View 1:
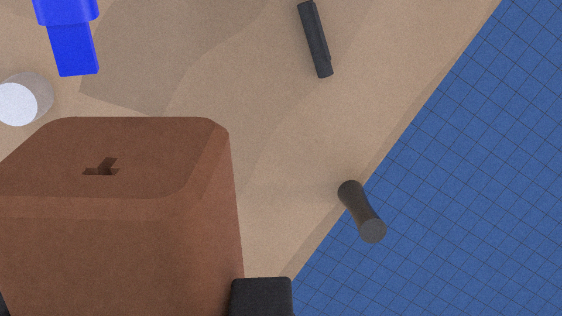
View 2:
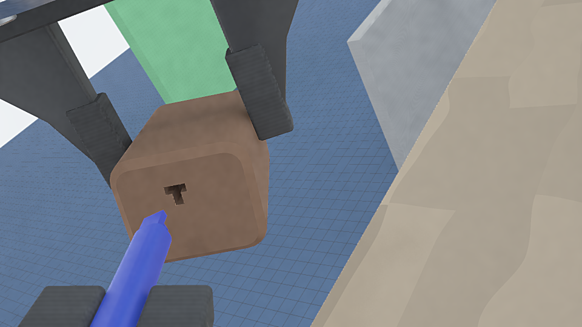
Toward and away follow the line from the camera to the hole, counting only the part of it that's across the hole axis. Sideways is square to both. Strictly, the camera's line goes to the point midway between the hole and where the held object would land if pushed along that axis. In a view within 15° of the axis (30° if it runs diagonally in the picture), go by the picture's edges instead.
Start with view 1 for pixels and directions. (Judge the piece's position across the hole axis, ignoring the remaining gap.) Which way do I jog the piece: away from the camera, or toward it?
away

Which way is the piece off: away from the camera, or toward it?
toward

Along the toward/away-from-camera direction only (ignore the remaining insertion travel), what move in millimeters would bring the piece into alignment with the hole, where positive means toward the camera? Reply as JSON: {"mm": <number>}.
{"mm": -1.3}
